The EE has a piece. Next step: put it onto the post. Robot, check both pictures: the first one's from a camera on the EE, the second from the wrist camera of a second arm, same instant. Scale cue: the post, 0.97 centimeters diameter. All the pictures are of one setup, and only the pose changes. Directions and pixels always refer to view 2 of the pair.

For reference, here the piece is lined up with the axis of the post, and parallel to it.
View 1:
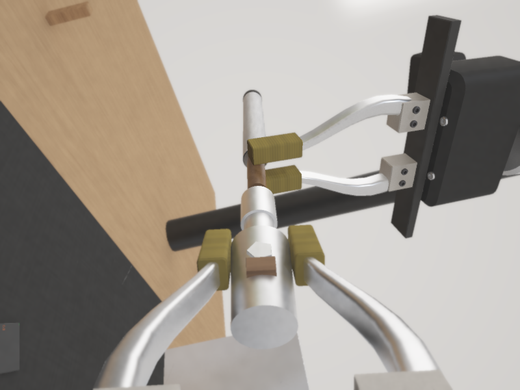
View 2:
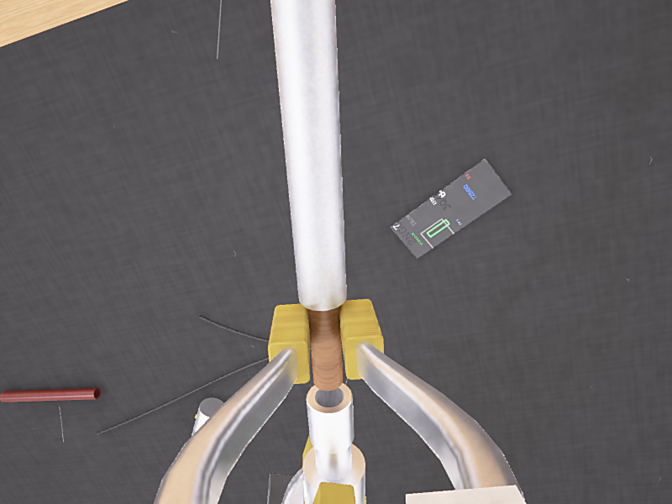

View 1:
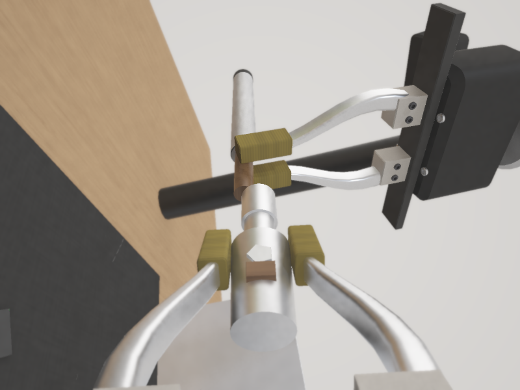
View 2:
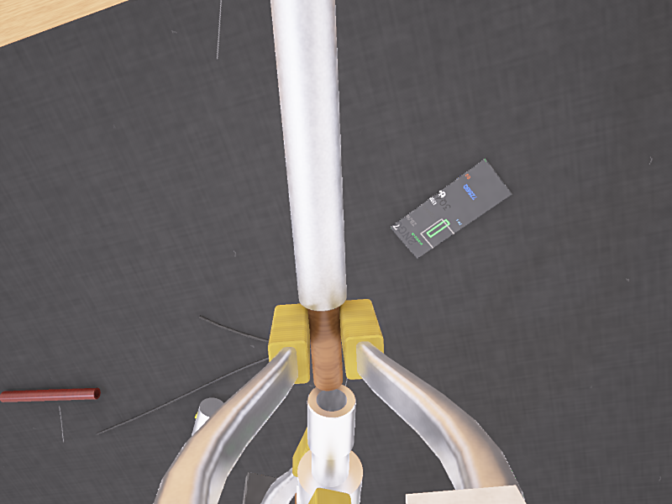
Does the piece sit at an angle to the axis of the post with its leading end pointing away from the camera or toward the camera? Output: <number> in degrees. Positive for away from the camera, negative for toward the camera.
0

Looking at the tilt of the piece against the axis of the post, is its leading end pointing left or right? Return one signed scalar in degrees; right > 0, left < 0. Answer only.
4

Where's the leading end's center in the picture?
x=331, y=399

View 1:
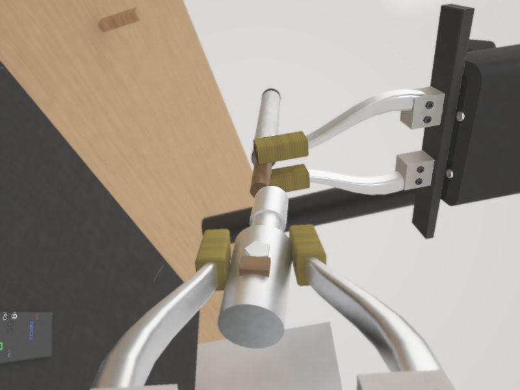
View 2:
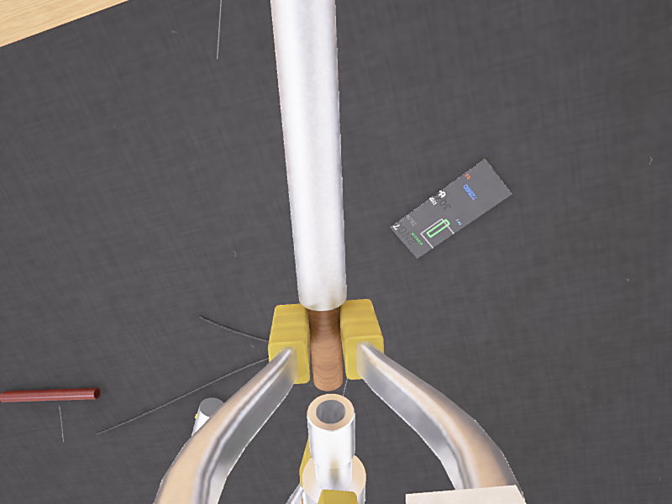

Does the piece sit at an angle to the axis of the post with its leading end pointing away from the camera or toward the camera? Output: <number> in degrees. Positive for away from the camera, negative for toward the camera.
-3

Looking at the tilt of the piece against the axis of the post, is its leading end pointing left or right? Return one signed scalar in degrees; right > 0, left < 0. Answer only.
1

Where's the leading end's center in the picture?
x=330, y=411

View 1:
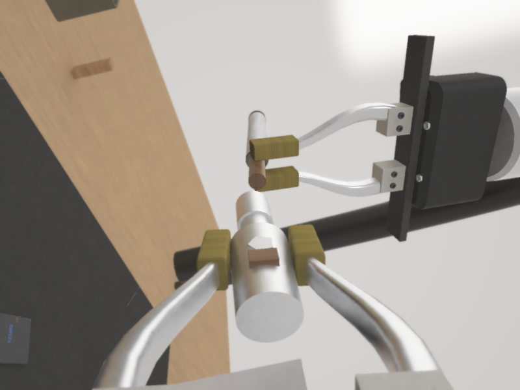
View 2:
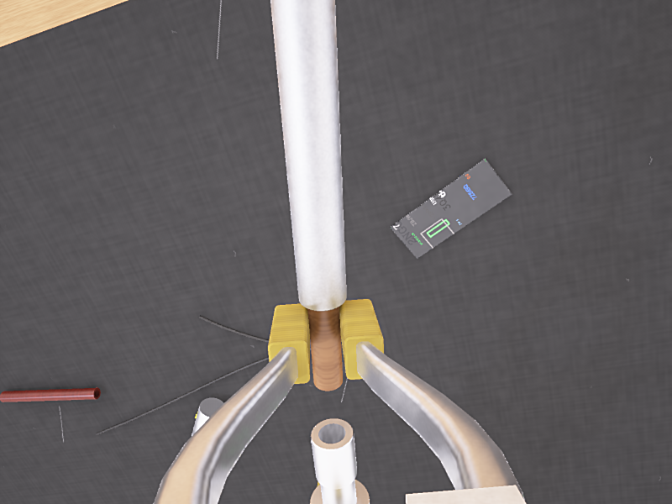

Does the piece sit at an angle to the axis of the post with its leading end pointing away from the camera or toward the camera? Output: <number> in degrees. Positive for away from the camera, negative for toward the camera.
5

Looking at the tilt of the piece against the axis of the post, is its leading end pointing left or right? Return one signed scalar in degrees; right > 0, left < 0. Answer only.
-2

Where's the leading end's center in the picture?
x=332, y=433

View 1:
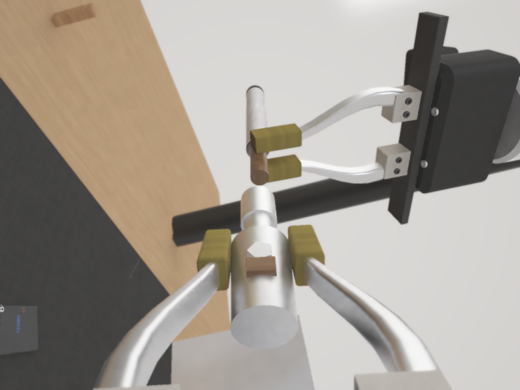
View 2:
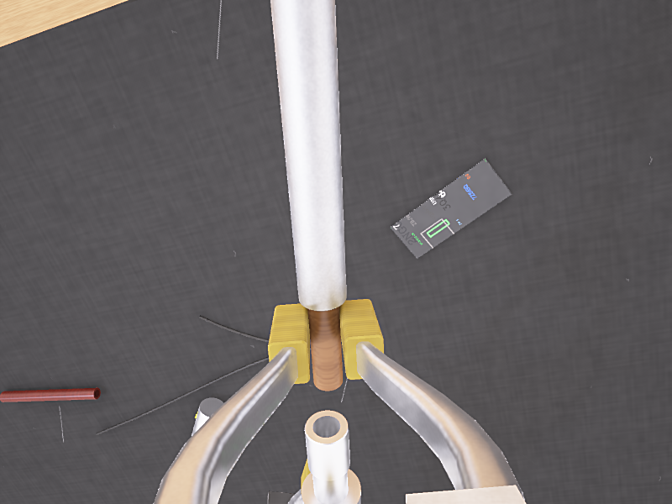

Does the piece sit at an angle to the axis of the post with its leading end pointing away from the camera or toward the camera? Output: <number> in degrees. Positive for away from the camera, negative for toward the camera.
0

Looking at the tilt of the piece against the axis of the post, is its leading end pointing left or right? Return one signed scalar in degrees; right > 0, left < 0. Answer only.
0

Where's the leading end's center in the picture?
x=326, y=426
